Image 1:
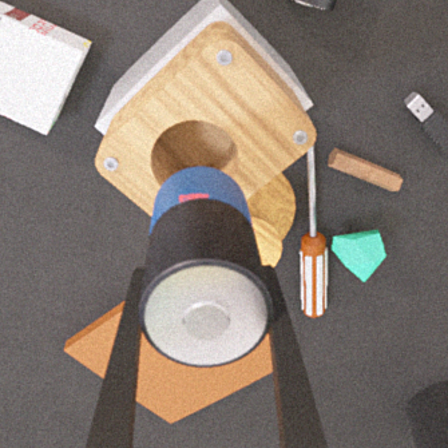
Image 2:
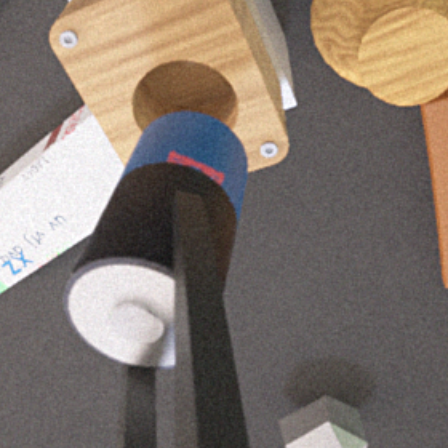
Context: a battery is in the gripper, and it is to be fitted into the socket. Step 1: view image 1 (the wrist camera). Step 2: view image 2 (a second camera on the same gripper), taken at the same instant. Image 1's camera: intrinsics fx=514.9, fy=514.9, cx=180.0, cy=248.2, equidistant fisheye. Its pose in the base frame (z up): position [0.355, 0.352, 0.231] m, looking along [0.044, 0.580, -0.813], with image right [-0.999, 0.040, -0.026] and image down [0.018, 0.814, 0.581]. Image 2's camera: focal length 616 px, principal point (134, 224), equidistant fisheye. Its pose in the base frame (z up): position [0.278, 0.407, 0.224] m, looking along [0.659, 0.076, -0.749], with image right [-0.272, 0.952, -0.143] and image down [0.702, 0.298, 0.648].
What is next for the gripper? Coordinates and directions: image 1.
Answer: Tilt the battery's tail end 7° away from the camera, pivoting on its tip. Move the battery 1.6 mm left and 3.0 mm toward the camera. Then slide it straight in.
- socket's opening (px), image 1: (194, 161)
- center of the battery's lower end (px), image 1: (200, 210)
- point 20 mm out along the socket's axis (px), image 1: (194, 192)
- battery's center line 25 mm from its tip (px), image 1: (202, 254)
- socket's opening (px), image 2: (184, 108)
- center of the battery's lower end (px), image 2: (191, 161)
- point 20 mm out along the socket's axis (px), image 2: (178, 151)
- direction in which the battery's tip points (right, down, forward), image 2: [0.25, -0.59, 0.76]
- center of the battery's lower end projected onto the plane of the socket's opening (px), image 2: (197, 107)
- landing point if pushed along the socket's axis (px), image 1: (199, 169)
